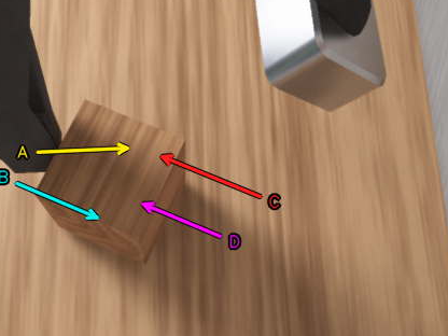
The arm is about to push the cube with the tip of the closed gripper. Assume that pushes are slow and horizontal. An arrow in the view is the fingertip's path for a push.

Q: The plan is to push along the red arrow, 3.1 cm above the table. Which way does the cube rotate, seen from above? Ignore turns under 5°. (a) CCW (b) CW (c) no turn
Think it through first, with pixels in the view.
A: The push goes from [260, 196] to [162, 156].
In the view, it goes mostly left.
The center of mass is at [117, 186]. Projected to the push's height, it's at [115, 181].
The push's line passes above the center of mass.
Pushing left, above the center of mass, turns it counterclockwise.
Answer: a
